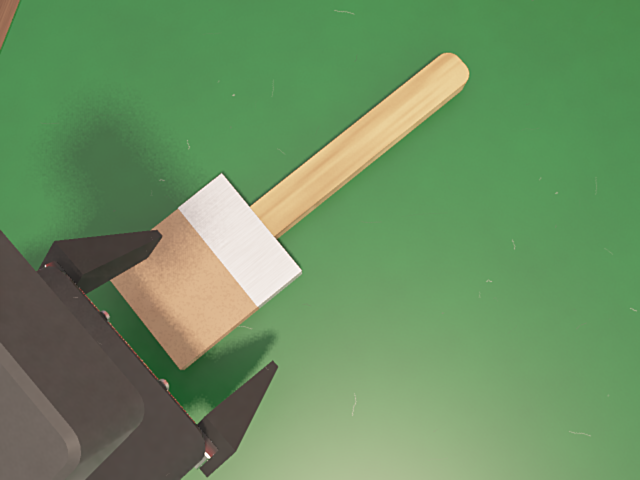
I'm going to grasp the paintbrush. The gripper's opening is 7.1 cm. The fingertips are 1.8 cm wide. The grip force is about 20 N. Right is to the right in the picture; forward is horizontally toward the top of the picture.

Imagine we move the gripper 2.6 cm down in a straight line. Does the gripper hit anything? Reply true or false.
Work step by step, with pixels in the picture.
Path of the gripper's tip: [209, 307] to [216, 311]
Height above the table: 3.5 cm to 0.8 cm
After 1.8 cm, a finger hits the paintbrush at [154, 263].
Answer: true
